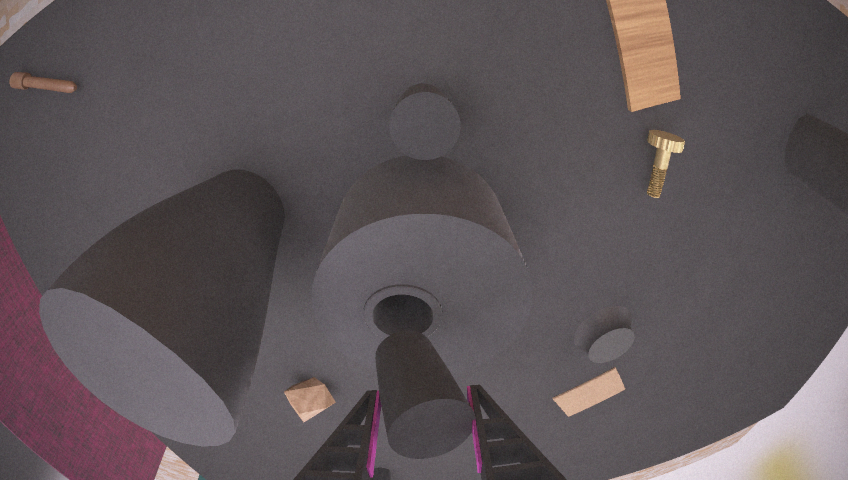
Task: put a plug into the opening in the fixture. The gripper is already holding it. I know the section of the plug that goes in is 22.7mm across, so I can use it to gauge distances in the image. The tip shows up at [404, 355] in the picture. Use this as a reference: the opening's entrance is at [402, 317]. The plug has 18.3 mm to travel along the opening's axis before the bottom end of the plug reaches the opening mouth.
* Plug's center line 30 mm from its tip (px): [427, 416]
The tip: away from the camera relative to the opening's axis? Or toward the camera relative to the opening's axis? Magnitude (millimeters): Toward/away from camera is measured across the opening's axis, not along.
0.0 mm
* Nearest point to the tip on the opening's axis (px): [401, 354]
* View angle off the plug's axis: 38°
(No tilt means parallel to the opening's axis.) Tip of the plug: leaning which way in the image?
Left
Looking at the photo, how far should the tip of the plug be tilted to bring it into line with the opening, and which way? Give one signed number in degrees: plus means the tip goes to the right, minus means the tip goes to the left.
13°
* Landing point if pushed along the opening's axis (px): [405, 317]
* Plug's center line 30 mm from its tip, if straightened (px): [402, 433]
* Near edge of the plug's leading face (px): [403, 330]
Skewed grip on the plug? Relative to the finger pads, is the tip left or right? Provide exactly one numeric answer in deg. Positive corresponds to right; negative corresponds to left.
-14
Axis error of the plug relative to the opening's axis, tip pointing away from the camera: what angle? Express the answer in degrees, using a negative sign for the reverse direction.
15
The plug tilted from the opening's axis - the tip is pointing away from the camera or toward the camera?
Away
